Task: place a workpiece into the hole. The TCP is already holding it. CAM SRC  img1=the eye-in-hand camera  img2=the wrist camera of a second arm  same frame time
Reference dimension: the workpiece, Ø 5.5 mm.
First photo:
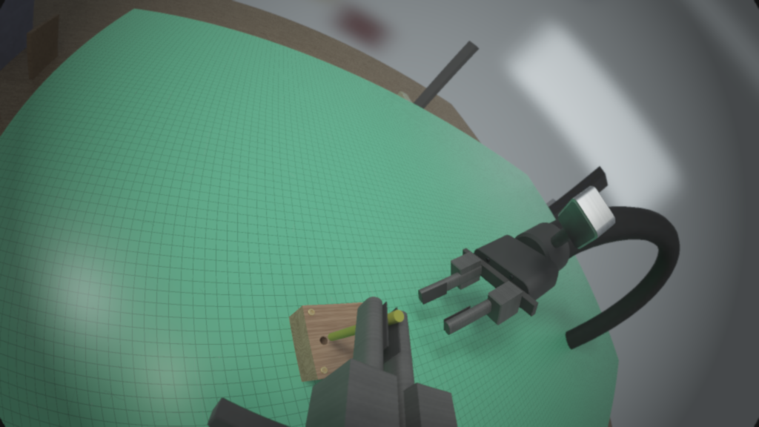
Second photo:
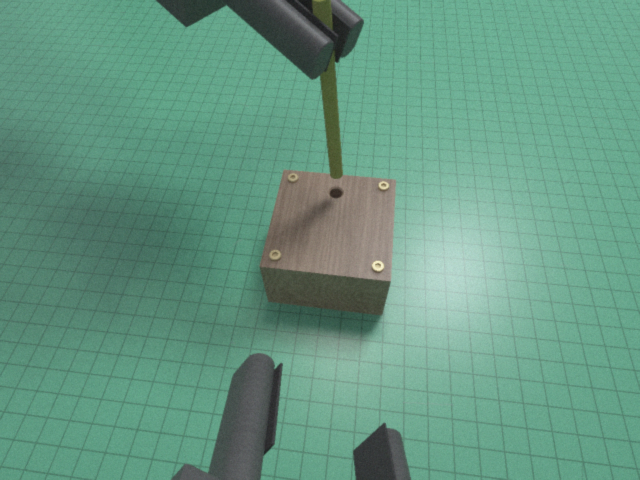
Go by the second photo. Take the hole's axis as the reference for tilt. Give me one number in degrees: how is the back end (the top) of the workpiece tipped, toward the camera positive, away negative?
-3°

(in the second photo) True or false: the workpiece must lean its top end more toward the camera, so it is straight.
True

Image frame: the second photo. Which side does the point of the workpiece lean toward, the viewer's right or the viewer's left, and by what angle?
The viewer's right, 5°

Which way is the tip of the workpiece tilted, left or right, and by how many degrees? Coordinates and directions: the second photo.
Right, 5 degrees
